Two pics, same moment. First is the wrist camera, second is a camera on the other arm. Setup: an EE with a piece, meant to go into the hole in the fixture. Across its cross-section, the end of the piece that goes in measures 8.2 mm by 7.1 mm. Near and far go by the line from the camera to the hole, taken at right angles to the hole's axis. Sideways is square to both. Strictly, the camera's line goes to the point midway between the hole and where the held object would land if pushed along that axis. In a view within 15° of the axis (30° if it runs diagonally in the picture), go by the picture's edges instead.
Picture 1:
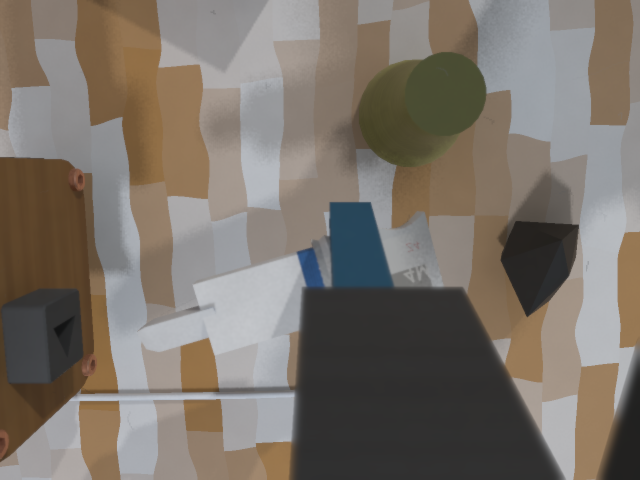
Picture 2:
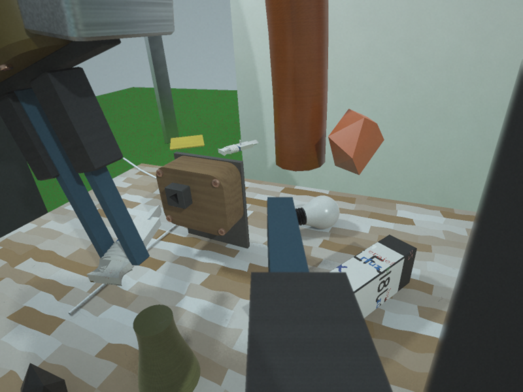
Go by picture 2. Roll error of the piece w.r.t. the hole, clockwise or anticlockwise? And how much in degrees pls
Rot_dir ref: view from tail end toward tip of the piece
2.9° clockwise

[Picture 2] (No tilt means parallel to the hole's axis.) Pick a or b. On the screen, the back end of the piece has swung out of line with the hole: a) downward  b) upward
a

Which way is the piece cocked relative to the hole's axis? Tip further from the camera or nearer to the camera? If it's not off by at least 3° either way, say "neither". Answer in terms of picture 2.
further

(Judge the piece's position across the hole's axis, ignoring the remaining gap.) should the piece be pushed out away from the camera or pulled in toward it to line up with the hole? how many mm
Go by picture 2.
pushed out away from the camera, 1 mm

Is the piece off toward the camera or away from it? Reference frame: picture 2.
toward
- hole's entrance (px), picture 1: [65, 333]
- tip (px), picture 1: [141, 335]
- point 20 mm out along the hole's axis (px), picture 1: [153, 333]
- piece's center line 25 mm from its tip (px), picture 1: [249, 304]
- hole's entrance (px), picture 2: [174, 198]
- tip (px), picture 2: [158, 207]
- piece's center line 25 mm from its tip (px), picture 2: [142, 229]
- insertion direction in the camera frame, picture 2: [0.43, -0.44, 0.78]
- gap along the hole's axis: 18 mm
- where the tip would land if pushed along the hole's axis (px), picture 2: [174, 196]
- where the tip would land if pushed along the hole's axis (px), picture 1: [62, 335]

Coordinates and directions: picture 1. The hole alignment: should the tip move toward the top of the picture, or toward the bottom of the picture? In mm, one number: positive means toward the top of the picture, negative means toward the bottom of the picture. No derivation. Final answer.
0

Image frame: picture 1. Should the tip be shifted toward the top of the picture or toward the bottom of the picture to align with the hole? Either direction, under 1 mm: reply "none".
none
